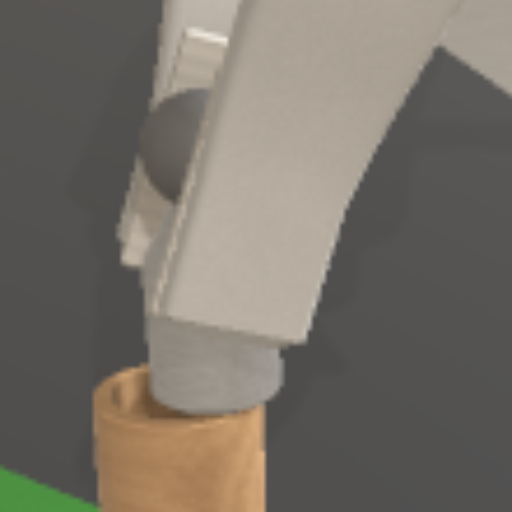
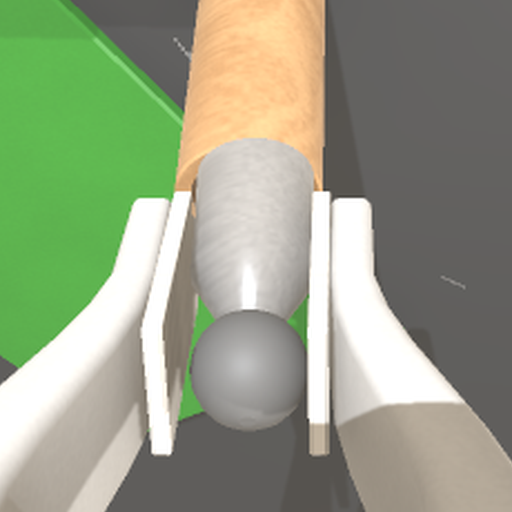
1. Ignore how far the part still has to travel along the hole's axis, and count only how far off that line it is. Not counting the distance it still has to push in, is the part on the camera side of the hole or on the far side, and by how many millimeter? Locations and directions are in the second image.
On the camera side, 4.8 mm.

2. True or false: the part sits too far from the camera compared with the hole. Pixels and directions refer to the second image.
False

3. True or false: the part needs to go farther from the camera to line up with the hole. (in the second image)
True

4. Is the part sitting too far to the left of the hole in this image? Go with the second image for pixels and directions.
No
